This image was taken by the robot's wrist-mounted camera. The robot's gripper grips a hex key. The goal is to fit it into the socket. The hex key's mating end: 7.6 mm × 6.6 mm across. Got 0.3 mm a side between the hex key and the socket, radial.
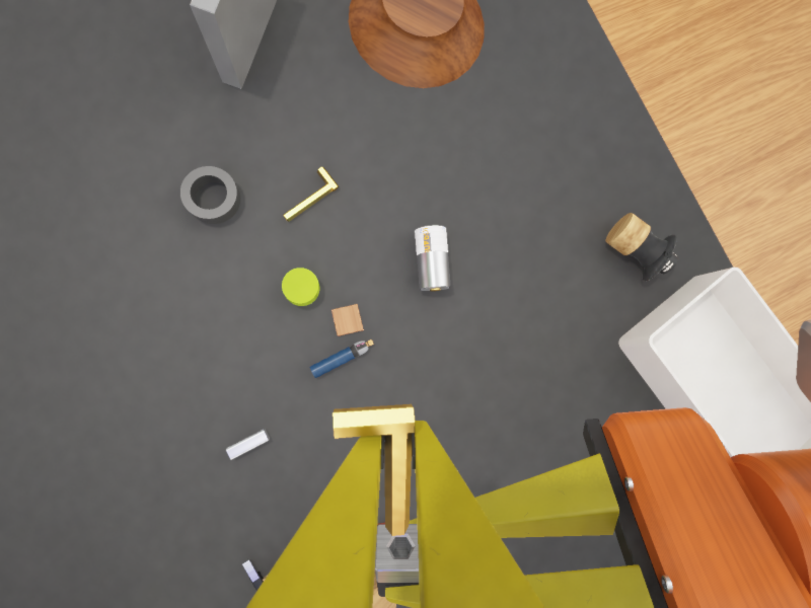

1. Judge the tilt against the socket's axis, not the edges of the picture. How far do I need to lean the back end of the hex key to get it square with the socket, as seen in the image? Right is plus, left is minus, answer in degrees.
-2°
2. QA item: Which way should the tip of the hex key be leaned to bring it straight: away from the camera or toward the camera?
The tip should be leaned 7° away from the camera.
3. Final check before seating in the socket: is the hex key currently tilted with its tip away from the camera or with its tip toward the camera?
It is tilted with its tip 7° toward the camera.
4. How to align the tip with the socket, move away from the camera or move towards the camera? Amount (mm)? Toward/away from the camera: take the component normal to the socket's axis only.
3.9 mm away
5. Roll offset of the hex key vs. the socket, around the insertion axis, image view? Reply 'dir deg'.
ccw 6
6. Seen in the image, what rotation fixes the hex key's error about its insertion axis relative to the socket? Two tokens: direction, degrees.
clockwise 6
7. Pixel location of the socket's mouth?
(400, 546)
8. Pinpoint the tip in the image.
(397, 526)
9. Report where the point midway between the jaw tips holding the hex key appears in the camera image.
(398, 425)
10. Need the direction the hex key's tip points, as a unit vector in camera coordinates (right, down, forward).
[-0.02, 0.84, 0.55]
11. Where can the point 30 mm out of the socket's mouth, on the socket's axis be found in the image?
(398, 503)
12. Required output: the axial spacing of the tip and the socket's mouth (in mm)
22.7
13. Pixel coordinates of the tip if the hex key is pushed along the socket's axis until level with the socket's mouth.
(398, 557)
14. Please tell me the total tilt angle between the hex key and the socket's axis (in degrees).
7
